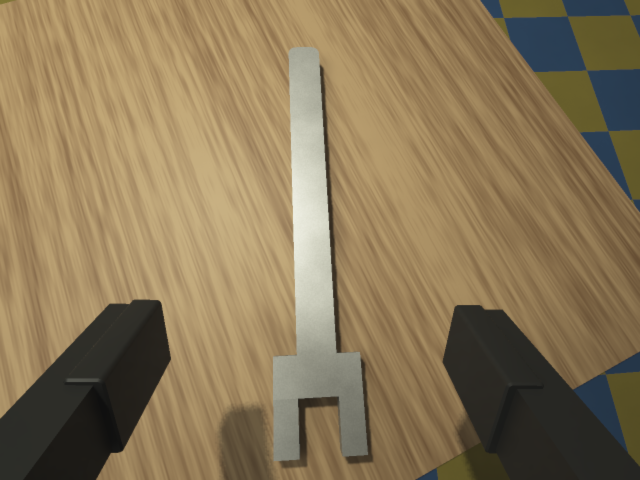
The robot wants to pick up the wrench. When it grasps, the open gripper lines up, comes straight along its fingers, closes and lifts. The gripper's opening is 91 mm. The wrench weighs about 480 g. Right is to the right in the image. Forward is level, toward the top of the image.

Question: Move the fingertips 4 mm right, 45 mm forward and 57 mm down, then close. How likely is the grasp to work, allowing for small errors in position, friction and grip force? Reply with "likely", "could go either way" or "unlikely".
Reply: could go either way

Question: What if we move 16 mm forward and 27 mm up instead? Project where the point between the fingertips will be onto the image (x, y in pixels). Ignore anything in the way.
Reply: (310, 266)

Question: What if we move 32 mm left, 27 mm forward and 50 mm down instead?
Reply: (241, 279)
